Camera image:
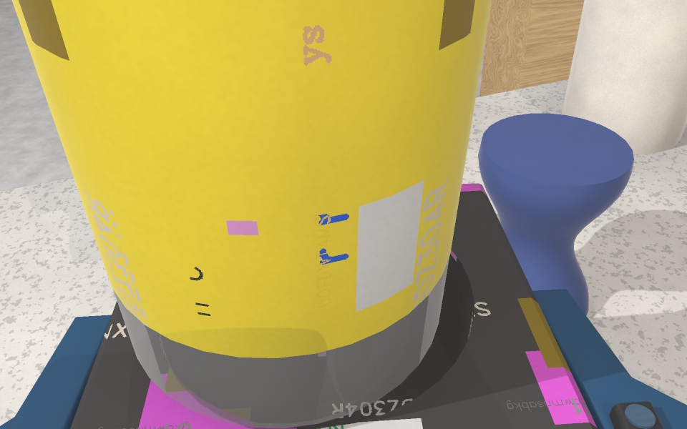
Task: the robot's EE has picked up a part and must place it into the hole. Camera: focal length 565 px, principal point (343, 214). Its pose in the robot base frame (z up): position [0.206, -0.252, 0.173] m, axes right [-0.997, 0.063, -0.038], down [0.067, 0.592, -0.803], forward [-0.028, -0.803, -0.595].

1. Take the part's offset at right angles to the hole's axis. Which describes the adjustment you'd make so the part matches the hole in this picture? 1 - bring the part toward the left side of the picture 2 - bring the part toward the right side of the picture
2
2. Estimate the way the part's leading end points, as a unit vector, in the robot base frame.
[0.04, -0.03, -1.00]
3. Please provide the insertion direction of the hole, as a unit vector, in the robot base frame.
[0.02, 0.00, -1.00]
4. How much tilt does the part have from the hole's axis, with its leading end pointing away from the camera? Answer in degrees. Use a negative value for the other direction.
1.8
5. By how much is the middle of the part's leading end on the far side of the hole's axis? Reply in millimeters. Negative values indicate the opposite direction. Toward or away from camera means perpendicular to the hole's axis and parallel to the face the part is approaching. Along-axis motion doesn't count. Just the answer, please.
-3.9
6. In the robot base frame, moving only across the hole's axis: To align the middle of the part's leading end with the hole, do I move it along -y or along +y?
-y
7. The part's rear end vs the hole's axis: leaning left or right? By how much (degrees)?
Right, 1.1°
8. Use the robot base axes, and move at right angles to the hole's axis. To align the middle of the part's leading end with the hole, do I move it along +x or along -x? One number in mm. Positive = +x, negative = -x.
-5.6
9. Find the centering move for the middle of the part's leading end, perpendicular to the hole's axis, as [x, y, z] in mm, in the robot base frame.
[-5.6, -4.3, -0.1]
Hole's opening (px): (316, 289)
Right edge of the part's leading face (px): (424, 285)
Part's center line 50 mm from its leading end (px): (269, 60)
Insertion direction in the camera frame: [0.02, 0.80, 0.59]
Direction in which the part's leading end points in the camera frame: [-0.01, 0.79, 0.62]
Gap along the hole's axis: 2.3 mm
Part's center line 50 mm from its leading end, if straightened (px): (262, 56)
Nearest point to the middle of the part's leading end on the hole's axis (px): (315, 280)
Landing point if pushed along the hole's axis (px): (288, 305)
